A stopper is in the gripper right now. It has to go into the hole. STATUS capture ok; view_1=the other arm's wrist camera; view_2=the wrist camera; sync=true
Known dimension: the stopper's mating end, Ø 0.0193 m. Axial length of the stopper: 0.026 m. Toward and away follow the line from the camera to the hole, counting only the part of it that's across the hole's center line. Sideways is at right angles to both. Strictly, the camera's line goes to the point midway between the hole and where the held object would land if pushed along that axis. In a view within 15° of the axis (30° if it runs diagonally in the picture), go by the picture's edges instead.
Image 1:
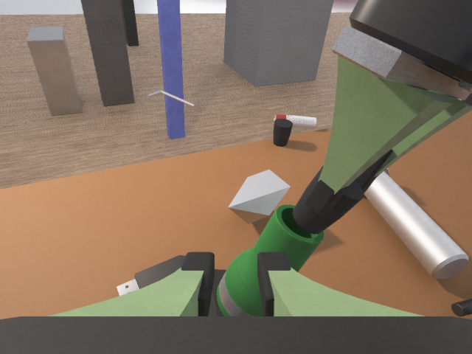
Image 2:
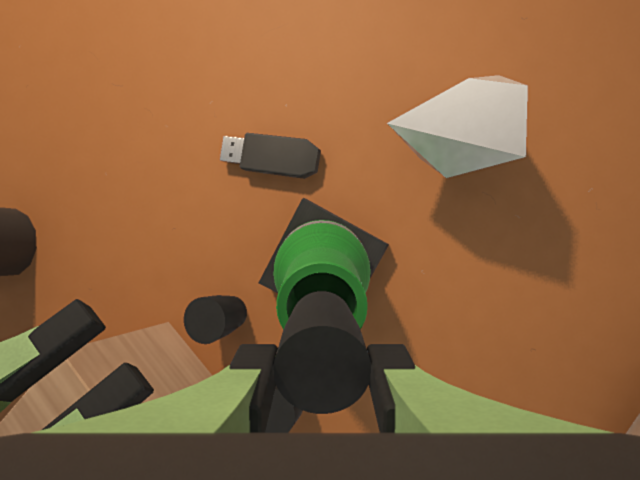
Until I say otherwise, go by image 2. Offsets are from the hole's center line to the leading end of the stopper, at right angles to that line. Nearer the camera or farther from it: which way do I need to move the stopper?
Nearer the camera.
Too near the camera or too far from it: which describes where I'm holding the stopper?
Too far from it.
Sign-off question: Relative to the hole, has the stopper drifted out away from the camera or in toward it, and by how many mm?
Out away from the camera, 2.2 mm
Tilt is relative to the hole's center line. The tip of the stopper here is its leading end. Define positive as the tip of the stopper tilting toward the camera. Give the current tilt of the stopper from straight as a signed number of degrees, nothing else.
6
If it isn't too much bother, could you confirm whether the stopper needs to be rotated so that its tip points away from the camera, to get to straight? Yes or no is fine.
Yes
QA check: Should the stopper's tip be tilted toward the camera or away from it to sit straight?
The tip should be tilted 6° away from the camera.
